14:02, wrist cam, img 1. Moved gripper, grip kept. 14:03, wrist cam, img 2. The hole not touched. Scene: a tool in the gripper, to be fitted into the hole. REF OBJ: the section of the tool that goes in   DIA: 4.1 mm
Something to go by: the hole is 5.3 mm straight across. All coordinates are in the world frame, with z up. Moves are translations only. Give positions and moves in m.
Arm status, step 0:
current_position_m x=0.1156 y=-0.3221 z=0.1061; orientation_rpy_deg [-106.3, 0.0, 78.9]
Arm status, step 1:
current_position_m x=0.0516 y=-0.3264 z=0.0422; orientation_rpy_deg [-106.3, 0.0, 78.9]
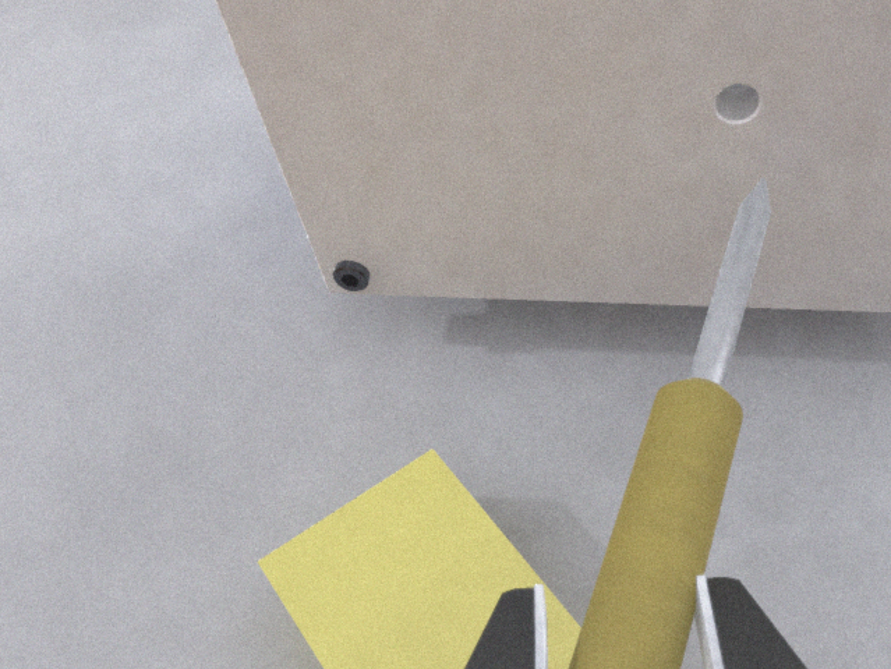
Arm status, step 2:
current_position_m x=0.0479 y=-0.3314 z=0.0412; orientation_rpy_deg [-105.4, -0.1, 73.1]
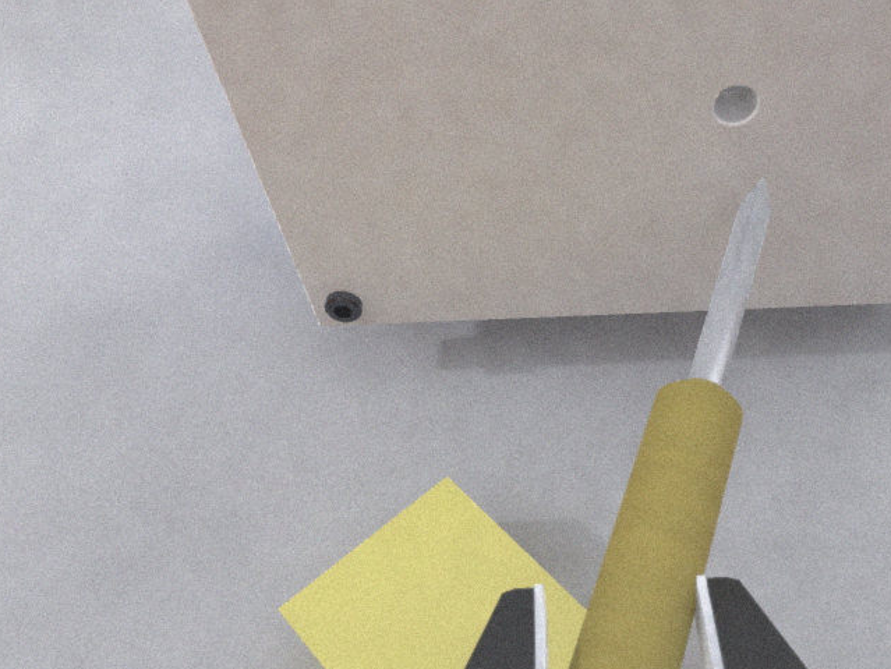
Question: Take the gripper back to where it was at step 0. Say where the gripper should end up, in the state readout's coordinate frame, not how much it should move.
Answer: x=0.1156 y=-0.3221 z=0.1061

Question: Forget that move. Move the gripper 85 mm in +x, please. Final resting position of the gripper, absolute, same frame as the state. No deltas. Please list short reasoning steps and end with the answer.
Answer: Now at x=0.0479 y=-0.3314 z=0.0412
Move by x=0.0850 y=0.0000 z=0.0000
x: 0.0479 + 0.0850 = 0.1329
y: -0.3314 + 0.0000 = -0.3314
z: 0.0412 + 0.0000 = 0.0412
Answer: x=0.1329 y=-0.3314 z=0.0412
